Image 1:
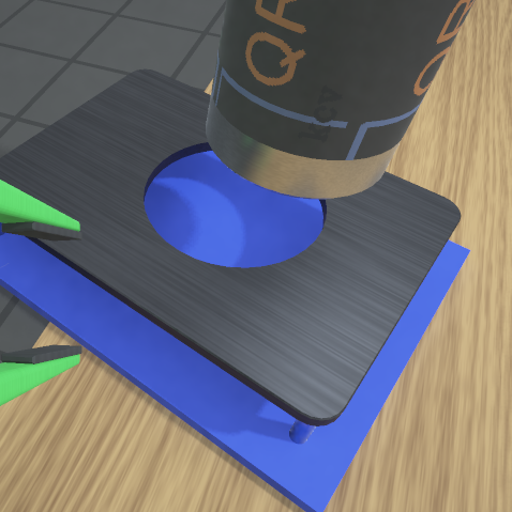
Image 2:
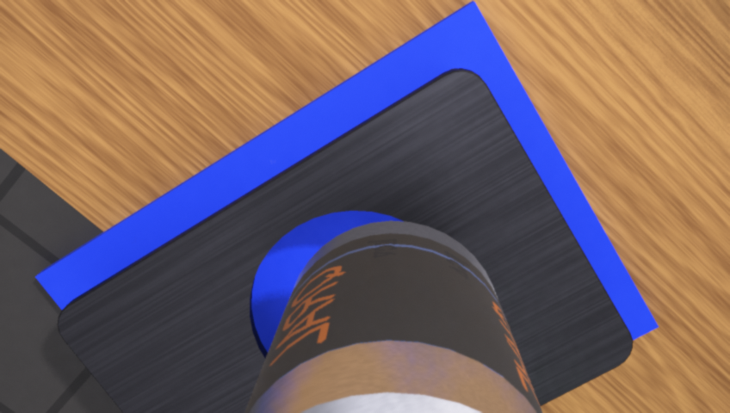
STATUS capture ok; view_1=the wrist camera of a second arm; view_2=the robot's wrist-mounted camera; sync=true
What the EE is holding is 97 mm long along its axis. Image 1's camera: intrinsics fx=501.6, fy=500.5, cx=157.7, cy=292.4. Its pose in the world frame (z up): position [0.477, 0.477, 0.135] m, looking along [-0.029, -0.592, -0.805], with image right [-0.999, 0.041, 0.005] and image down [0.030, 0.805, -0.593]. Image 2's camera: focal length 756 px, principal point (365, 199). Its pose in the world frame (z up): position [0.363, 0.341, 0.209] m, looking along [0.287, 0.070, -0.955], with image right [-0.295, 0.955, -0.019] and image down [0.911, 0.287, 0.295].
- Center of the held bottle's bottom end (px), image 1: (293, 144)
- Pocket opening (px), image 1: (234, 197)
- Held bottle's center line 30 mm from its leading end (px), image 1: (332, 29)
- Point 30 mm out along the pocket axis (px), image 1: (248, 112)
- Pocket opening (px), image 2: (356, 312)
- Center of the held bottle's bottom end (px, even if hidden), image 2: (393, 320)
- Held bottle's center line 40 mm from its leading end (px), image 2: (393, 403)
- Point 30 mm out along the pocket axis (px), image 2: (352, 371)
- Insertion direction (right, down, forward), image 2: [0.02, -0.29, 0.96]
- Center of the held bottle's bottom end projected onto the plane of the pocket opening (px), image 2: (391, 278)
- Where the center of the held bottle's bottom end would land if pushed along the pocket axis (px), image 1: (276, 209)

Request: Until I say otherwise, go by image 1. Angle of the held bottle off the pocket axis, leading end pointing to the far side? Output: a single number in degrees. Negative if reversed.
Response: -3

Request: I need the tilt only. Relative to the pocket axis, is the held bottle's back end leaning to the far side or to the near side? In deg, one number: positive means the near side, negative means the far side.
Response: -3

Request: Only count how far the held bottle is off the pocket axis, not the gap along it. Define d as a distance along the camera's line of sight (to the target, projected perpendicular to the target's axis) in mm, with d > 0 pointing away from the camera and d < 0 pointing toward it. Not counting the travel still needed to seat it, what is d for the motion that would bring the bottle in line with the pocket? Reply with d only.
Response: 2.0

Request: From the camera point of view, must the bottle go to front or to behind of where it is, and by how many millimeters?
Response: To behind, 2.0 mm

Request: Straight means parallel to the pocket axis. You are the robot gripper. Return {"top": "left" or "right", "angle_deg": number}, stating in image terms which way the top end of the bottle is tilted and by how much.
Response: {"top": "right", "angle_deg": 3}

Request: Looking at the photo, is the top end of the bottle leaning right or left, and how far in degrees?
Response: Right, 3°

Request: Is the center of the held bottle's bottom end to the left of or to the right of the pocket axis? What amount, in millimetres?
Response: Right, 13.3 mm

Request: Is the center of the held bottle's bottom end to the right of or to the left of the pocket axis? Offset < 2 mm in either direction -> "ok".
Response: Right

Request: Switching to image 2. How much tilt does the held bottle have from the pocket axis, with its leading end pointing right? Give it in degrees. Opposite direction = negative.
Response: 1

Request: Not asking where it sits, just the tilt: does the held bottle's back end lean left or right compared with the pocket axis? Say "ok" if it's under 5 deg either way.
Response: ok
